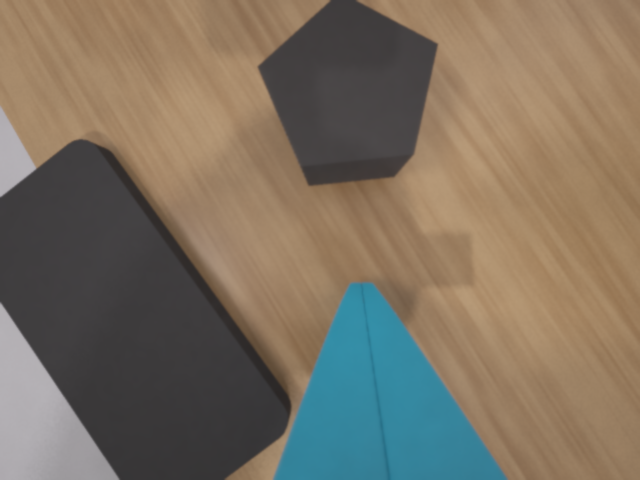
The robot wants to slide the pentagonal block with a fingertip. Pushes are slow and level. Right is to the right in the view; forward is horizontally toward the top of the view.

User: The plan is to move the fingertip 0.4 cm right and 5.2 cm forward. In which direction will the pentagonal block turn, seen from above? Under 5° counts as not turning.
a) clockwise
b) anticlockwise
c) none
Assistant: b

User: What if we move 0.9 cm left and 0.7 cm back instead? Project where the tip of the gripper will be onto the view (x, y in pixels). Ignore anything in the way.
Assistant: (337, 305)
